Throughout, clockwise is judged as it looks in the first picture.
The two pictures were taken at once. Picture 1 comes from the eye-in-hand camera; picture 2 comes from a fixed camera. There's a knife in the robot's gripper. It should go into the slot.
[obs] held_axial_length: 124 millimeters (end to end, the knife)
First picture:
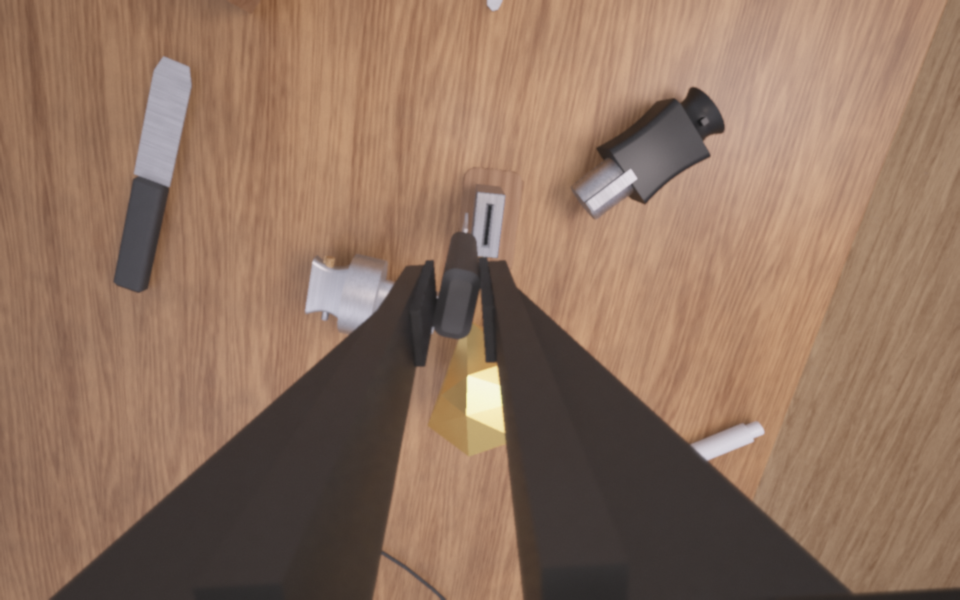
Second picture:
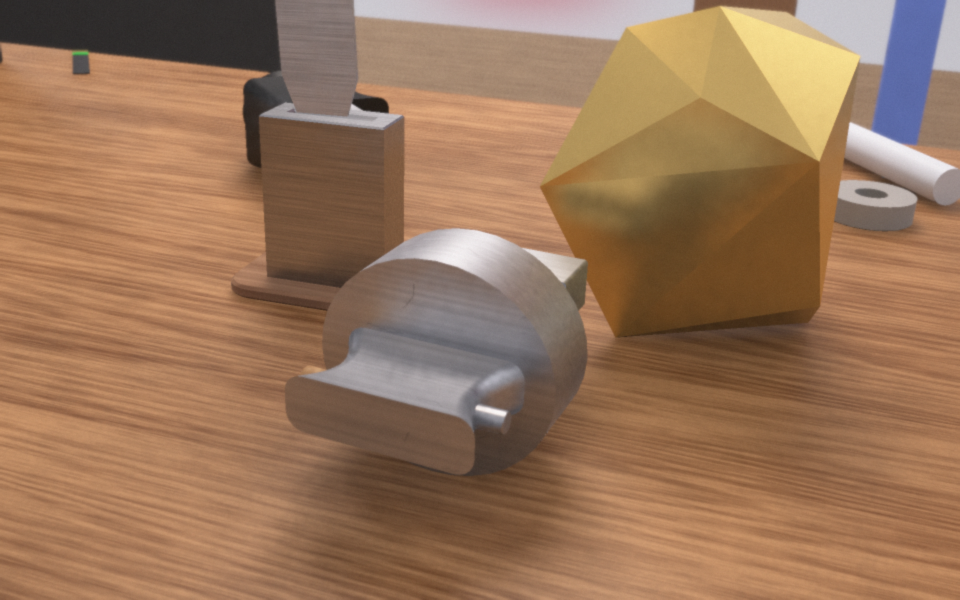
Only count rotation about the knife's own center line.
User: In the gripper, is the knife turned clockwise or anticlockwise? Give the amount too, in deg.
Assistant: Clockwise, 15.2°
